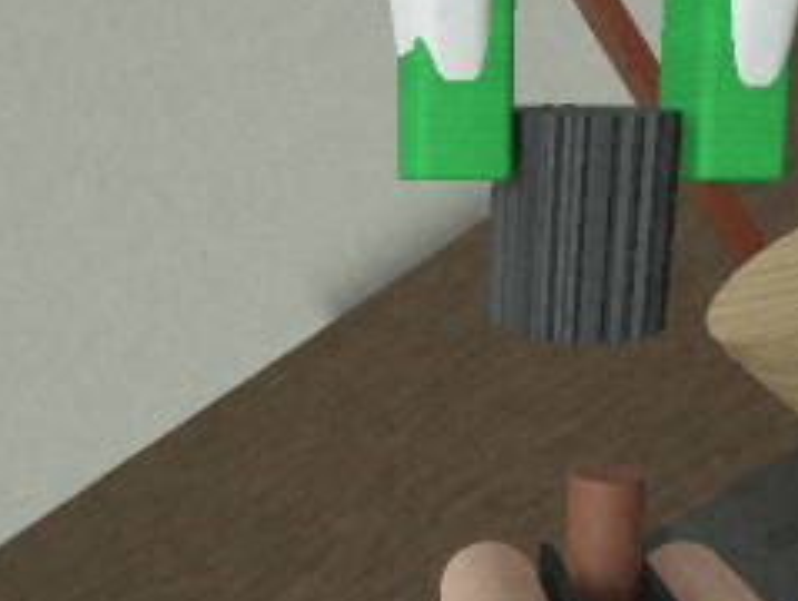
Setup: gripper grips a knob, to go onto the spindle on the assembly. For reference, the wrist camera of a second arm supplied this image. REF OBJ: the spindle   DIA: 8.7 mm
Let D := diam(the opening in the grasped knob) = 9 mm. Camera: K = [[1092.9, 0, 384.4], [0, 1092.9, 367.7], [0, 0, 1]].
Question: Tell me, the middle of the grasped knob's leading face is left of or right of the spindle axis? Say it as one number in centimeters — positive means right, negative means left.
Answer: -0.43
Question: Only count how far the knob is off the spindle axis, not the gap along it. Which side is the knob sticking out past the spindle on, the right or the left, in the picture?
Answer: left
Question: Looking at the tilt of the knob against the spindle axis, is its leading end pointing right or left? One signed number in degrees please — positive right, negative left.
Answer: -1.0
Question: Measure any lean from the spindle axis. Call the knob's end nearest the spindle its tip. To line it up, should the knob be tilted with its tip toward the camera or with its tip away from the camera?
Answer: Tilt it 4.9° with its tip toward the camera.
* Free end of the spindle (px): x=607, y=472
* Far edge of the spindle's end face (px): x=607, y=461
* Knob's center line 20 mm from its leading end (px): x=585, y=140
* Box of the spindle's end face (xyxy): [569, 461, 645, 483]
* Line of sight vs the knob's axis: 75.9 degrees
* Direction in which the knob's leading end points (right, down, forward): [-0.01, 0.96, 0.29]
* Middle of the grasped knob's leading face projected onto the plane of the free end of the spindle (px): x=569, y=473
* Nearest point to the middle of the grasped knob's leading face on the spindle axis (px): x=614, y=320
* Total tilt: 5.0 degrees
